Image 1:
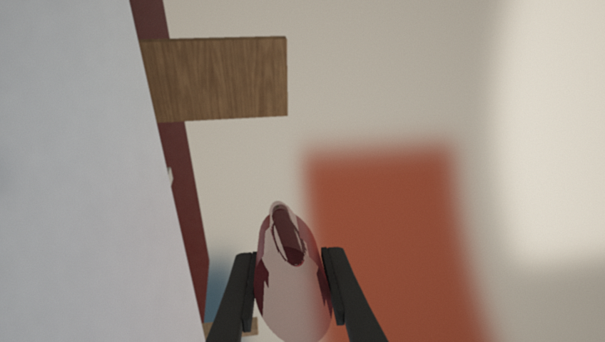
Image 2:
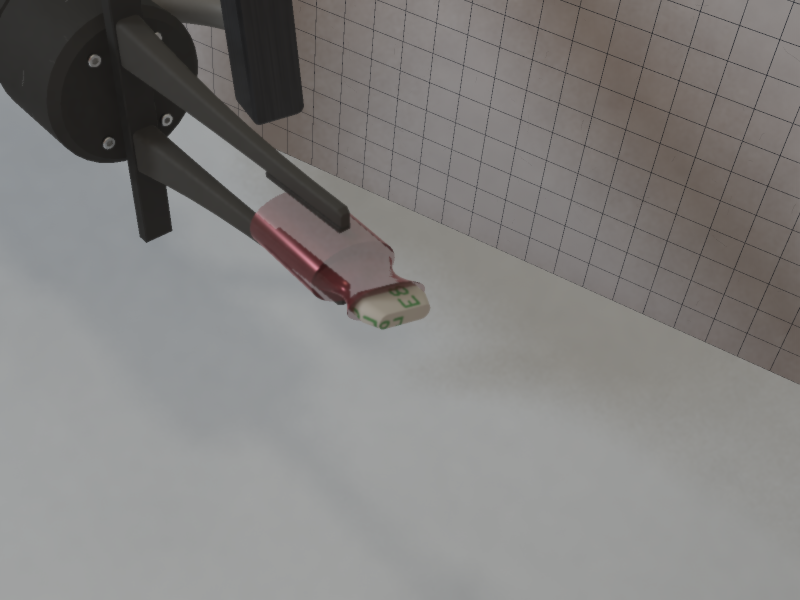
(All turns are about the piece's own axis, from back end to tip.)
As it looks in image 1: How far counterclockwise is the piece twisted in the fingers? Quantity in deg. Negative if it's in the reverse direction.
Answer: 16
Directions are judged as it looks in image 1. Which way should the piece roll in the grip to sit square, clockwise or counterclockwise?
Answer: Clockwise
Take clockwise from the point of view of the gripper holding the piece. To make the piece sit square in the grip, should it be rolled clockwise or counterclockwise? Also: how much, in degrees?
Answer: 16° clockwise
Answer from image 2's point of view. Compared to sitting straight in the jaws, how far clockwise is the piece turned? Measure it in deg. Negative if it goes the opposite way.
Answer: 16
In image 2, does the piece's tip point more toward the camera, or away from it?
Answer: Toward
